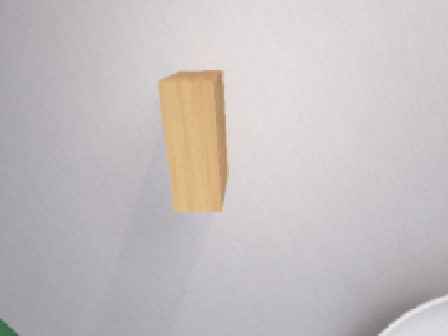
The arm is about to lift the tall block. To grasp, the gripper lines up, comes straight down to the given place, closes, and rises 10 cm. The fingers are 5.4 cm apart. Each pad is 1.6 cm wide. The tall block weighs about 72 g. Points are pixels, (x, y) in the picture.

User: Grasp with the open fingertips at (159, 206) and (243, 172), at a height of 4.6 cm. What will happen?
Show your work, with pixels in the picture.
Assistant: Way in: clear.
The fingers overlap it by 4.0 cm from their tips.
Width at the pads: 2.8 cm
Once gripped, the pads press on it about 10° from head-on.
Weight: about 72 g
Center of mass: (199, 137), 2.5 cm horizontally from the middle of where it's gripped
The pads can hold that.
Answer: It's held firmly, and lifts cleanly.
